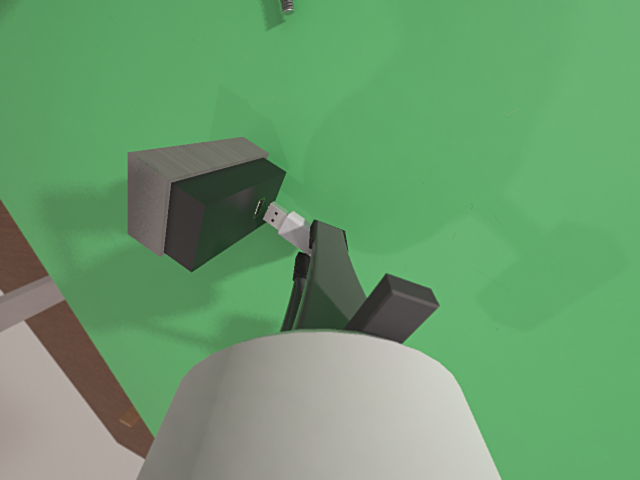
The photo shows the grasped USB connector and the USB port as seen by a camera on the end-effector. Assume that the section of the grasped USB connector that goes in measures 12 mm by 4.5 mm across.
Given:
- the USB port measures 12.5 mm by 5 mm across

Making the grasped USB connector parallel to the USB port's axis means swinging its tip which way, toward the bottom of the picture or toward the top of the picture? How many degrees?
Down, 1.7 degrees
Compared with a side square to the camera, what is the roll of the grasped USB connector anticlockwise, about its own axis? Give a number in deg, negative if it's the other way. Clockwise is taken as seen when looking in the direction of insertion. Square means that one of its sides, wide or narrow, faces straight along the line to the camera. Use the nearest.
32.2
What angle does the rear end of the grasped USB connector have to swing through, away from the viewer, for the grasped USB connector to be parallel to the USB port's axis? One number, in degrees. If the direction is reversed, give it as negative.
-2.9
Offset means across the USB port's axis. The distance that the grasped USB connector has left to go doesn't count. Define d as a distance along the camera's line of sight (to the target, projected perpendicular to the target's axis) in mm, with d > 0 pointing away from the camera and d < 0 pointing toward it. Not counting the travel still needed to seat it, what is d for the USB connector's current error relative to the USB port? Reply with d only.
-3.1
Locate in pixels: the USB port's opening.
(258, 208)
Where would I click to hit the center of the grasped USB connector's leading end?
(268, 210)
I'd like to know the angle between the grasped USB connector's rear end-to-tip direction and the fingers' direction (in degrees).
69.4 degrees
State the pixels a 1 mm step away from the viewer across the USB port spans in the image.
0.6
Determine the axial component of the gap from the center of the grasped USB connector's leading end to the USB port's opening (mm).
6.5 mm
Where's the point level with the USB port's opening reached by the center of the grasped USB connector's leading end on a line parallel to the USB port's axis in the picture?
(259, 204)
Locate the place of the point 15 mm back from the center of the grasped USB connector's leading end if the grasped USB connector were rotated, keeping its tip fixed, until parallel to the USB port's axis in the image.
(289, 224)
